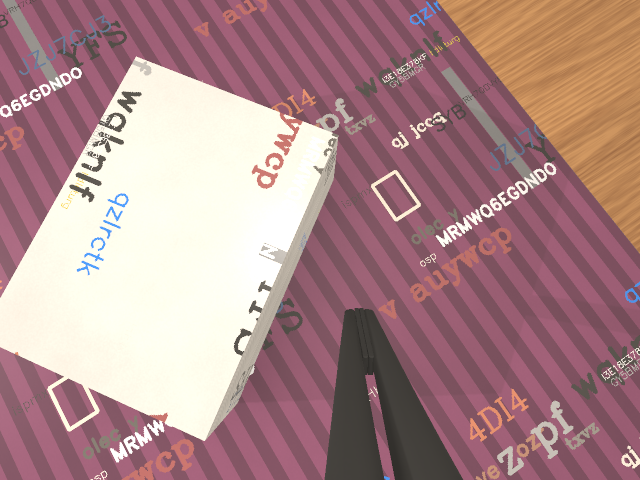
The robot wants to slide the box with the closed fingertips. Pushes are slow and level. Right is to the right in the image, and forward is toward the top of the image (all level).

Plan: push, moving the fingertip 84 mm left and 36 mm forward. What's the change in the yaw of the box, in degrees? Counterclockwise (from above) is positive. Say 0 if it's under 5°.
0
